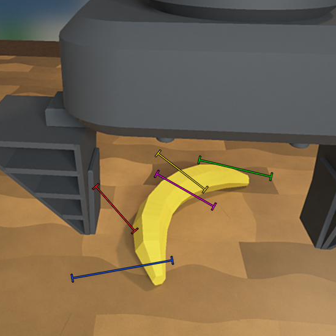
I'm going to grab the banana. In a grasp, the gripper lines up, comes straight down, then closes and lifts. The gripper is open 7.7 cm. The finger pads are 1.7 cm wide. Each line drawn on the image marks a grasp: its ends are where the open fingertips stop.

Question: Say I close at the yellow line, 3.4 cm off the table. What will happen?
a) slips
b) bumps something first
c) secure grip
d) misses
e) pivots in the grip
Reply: d
